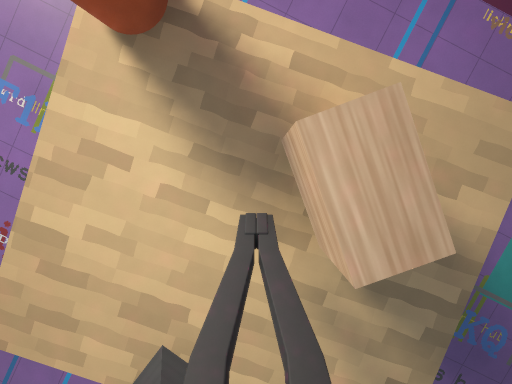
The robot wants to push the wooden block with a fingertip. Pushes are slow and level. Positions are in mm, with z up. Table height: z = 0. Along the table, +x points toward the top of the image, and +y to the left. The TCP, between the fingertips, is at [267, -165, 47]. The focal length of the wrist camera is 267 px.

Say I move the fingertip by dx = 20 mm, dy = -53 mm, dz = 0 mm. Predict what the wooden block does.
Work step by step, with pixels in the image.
The push goes from [256, 221] to [337, 190].
In the image, it goes mostly right.
The center of mass is at [350, 184].
The push's line passes through the center of mass.
Pushing right, through the center of mass, slides it with almost no turn.
Answer: It slides along with almost no turn.
